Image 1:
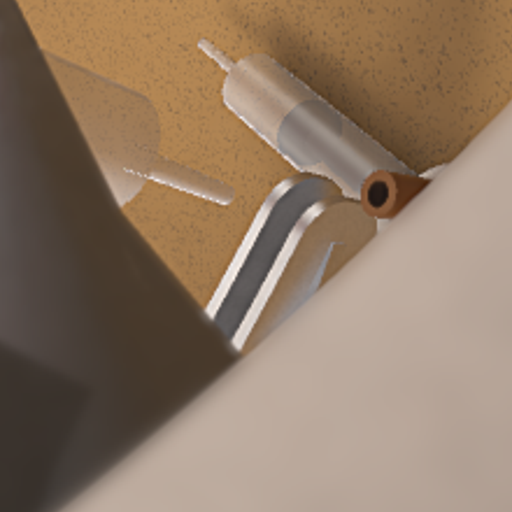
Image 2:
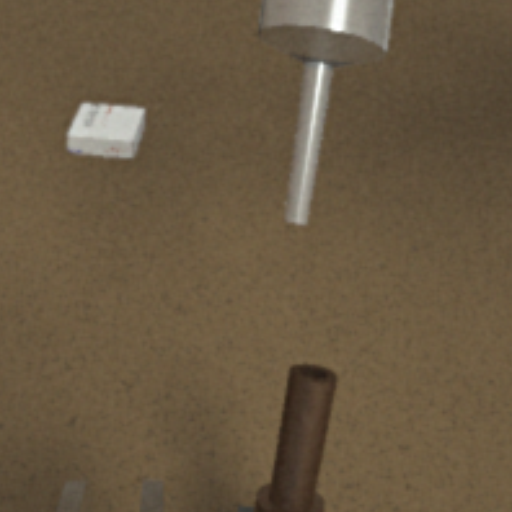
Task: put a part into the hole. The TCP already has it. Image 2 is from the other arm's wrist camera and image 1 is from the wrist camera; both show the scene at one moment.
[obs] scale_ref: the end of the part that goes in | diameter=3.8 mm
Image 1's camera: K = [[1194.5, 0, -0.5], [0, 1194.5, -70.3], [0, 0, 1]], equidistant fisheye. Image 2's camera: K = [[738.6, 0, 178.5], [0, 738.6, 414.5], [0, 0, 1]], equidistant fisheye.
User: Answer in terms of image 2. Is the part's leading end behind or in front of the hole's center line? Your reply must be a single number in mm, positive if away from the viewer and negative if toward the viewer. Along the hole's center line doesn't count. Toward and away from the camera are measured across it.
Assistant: -7.6

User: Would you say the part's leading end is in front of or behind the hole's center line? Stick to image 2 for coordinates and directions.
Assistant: In front

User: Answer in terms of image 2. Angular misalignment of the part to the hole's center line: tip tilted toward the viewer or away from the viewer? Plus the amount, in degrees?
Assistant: 11° toward

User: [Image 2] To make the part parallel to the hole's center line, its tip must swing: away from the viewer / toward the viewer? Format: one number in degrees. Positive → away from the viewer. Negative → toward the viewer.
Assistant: 11

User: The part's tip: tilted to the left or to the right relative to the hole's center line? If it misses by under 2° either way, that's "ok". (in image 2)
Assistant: ok

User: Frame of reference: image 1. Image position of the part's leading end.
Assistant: [226, 194]

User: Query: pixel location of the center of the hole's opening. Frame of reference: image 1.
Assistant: [378, 193]

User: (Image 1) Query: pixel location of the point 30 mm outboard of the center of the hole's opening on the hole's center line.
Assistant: [237, 170]

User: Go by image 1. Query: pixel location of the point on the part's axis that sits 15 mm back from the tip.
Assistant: [159, 168]

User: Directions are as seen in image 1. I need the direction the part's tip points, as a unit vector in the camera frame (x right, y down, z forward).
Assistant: [0.75, 0.39, 0.54]

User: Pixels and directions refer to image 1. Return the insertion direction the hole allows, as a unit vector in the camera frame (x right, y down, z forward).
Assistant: [0.85, 0.25, 0.47]

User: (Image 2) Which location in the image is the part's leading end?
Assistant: [295, 223]

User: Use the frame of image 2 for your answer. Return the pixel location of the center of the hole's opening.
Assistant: [313, 373]

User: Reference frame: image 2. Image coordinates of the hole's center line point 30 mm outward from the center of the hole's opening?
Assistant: [343, 173]

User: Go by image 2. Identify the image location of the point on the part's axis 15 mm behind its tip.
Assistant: [312, 111]

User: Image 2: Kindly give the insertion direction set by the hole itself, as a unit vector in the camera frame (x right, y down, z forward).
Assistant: [-0.08, 0.90, 0.43]

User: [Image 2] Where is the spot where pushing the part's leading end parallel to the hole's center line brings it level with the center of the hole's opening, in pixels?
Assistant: [272, 386]

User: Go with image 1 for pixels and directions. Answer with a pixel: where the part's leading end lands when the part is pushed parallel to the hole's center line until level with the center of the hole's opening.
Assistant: [333, 210]

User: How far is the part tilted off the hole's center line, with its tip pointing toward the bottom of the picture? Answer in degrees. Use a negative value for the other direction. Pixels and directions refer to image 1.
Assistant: 8

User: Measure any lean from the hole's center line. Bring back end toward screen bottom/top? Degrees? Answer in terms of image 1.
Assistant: Toward screen bottom, 8°
